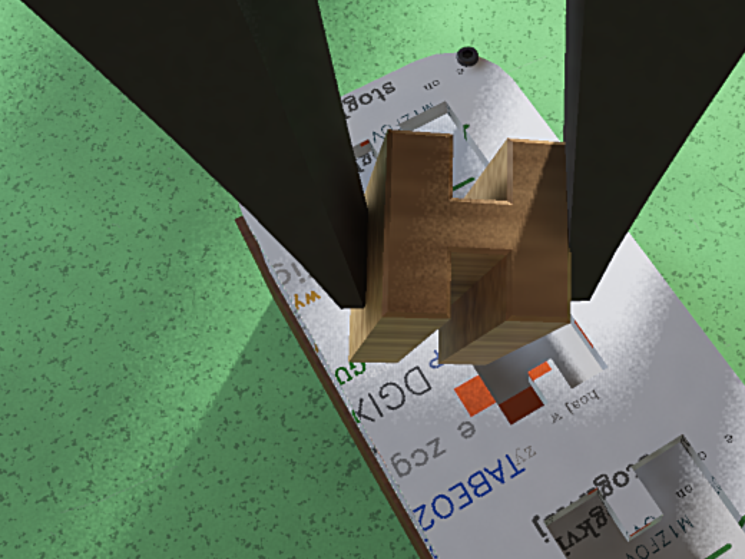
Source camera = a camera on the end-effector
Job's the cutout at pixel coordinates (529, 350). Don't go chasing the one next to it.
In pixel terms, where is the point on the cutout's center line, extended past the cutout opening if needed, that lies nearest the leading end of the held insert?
x=527, y=243
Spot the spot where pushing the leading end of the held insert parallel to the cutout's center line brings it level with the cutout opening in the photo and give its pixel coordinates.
x=441, y=395
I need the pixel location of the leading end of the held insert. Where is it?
x=418, y=296
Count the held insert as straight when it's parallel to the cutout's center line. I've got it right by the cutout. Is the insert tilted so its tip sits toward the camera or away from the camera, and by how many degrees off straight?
Tip away from the camera, 19°
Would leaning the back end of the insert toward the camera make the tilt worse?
Yes
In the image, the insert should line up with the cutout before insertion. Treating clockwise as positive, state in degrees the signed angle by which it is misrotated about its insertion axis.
+30°
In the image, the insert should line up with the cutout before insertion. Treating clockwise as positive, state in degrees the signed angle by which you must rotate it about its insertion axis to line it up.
-30°
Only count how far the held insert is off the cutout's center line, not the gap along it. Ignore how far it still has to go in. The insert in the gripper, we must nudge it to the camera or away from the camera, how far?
Away from the camera, 6.8 mm.
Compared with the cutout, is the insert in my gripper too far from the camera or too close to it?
It's too close to the camera.
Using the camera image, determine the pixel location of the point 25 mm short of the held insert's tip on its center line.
x=443, y=267
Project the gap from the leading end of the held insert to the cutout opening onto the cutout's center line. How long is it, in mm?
42.9 mm
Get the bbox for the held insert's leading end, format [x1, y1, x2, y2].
[352, 231, 482, 361]
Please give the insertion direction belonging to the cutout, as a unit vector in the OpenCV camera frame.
[-0.01, 0.48, 0.88]
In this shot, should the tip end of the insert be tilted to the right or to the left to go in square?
It should be tilted to the right.
